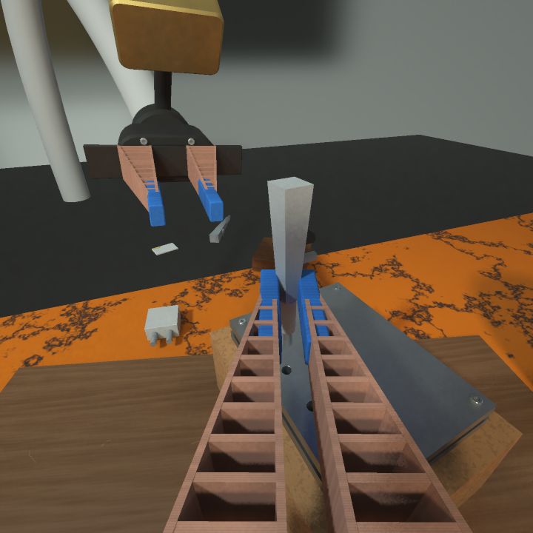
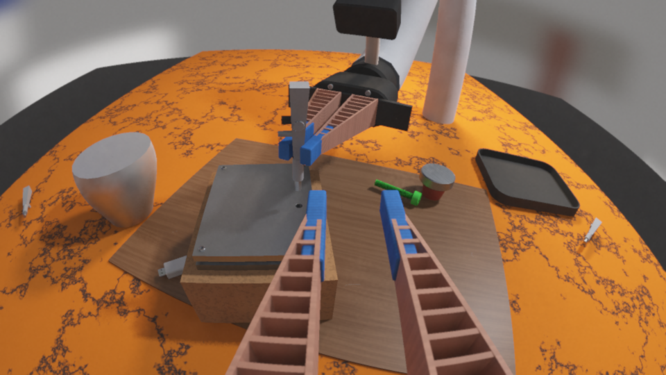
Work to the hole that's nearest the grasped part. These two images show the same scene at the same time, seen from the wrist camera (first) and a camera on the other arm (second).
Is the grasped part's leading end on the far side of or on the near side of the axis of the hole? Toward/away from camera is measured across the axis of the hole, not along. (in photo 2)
near side
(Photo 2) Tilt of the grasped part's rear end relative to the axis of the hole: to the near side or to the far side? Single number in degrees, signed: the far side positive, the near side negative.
-1.4
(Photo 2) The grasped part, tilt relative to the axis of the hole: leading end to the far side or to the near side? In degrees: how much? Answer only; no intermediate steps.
far side, 1.4°
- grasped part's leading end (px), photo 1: [287, 343]
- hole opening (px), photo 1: [286, 370]
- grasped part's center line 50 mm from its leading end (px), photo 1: [288, 241]
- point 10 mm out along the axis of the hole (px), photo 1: [287, 355]
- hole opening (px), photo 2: [298, 205]
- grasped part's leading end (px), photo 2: [297, 188]
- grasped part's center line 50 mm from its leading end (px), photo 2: [298, 119]
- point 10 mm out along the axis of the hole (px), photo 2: [298, 194]
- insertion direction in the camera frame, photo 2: [-0.07, 0.81, 0.59]
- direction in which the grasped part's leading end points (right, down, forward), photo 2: [-0.07, 0.79, 0.61]
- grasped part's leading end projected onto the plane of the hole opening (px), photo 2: [297, 207]
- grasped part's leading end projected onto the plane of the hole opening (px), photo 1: [286, 367]
